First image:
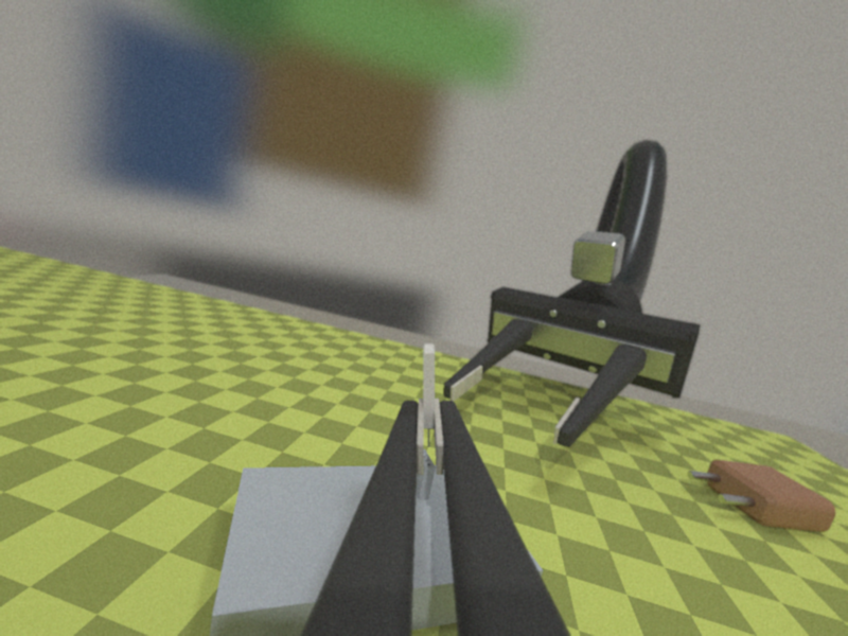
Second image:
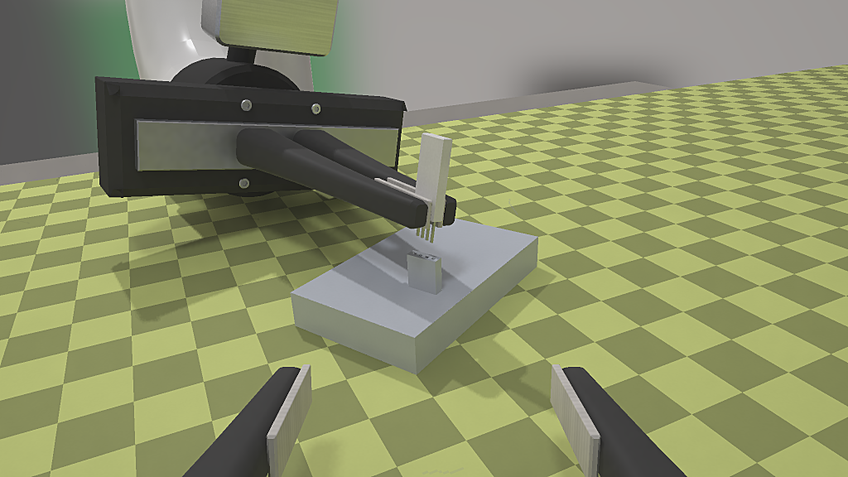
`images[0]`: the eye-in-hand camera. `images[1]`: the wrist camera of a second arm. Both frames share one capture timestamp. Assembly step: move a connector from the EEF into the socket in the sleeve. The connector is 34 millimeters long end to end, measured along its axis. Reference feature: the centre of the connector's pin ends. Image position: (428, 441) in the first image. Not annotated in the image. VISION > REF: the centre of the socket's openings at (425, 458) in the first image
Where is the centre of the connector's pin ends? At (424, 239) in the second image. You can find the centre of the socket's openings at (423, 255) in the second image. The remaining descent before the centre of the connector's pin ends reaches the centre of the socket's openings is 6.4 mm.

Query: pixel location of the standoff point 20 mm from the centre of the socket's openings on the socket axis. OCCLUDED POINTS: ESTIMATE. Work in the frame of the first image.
(436, 405)
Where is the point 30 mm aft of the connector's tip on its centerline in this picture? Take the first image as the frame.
(428, 358)
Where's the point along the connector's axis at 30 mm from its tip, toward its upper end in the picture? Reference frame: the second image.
(435, 147)
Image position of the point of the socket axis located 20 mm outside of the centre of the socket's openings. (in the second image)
(421, 199)
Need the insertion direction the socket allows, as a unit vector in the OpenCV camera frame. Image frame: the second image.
[0.04, 0.91, 0.41]
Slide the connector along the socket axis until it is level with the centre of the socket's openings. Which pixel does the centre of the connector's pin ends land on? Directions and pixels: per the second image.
(425, 256)
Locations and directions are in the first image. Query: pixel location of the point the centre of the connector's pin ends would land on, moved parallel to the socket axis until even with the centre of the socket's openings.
(425, 457)
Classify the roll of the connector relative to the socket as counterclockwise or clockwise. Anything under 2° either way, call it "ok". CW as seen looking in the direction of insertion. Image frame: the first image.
clockwise
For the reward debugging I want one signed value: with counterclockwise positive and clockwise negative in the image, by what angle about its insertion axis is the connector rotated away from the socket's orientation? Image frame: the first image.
-19°
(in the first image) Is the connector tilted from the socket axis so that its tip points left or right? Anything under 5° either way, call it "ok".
right
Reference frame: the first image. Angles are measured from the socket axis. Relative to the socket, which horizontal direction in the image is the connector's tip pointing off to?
Right
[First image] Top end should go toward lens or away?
away
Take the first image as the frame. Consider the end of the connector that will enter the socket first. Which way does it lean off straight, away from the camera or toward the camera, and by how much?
Away from the camera, 2°
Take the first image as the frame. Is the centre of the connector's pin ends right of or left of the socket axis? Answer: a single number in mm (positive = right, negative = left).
0
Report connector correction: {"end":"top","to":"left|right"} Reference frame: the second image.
{"end":"top","to":"left"}
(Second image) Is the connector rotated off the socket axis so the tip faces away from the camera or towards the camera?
towards
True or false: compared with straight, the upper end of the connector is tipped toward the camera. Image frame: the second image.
False
